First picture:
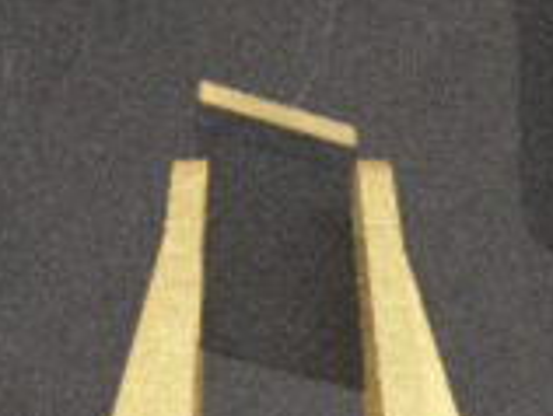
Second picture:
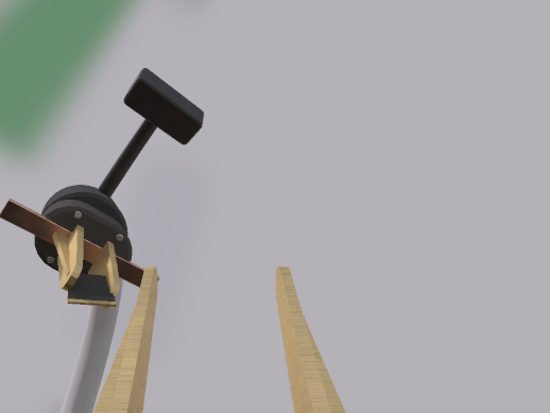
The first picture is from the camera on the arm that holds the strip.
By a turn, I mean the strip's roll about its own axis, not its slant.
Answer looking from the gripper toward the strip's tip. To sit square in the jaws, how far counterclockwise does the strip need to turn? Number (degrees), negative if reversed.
22
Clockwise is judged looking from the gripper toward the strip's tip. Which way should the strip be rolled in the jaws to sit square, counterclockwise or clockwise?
counterclockwise
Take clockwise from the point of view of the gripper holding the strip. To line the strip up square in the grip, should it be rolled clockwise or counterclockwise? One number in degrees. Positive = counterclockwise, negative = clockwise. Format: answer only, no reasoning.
22
